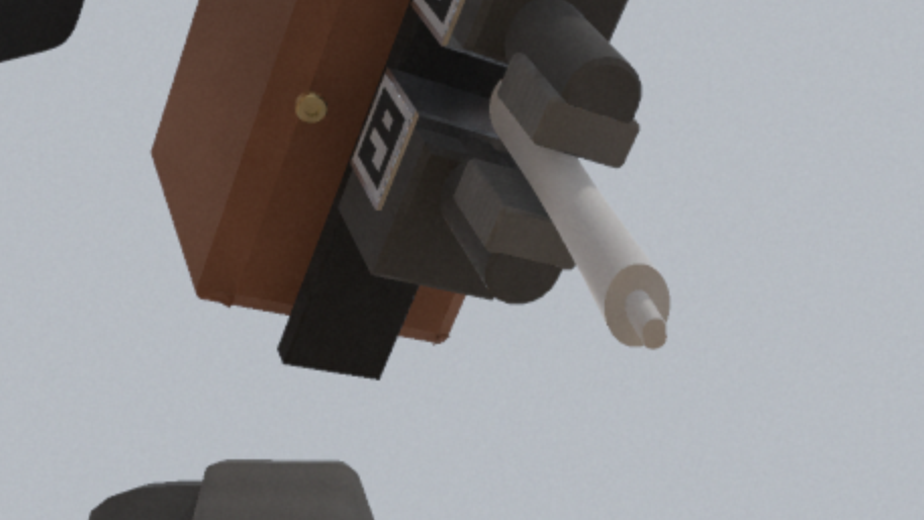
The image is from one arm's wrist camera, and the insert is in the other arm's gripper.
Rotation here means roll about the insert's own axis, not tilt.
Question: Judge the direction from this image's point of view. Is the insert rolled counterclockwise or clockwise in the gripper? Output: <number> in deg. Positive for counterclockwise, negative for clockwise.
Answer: 32
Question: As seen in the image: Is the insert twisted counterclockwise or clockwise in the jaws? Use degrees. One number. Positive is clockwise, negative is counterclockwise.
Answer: -32
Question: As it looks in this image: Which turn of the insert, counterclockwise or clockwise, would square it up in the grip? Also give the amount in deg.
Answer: clockwise, 32°
